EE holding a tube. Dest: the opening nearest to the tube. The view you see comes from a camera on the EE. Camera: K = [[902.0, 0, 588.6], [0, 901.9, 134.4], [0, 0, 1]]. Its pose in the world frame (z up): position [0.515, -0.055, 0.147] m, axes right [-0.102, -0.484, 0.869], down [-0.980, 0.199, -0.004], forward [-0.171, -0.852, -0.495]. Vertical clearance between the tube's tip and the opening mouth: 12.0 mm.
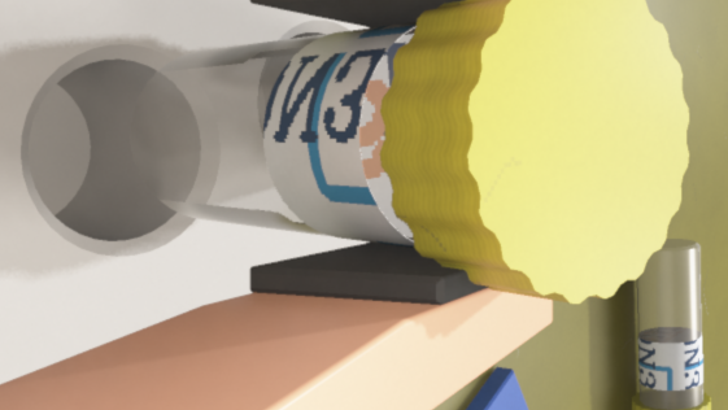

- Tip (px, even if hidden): (215, 134)
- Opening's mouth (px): (130, 150)
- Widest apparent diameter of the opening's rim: 183 px
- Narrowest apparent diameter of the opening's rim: 171 px
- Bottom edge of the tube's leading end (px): (214, 211)
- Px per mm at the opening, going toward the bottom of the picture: 7.4
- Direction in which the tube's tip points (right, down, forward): [-0.75, 0.00, 0.66]
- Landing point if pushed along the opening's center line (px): (157, 135)
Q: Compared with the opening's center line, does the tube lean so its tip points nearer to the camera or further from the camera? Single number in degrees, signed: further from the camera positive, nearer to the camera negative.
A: 11
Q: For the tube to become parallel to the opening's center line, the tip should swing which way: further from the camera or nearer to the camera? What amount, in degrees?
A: 11 degrees nearer
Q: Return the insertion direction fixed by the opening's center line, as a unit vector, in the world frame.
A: [0.00, 0.00, -1.00]
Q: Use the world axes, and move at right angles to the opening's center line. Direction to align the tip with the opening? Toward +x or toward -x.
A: -x
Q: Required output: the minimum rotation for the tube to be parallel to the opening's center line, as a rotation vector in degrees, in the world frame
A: [11, -2, 0]
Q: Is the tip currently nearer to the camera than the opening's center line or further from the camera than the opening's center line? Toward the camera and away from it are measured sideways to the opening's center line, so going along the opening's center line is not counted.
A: Further
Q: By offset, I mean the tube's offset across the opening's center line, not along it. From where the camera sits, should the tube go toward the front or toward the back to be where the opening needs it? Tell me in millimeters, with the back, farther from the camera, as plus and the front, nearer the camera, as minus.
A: -4.0 mm
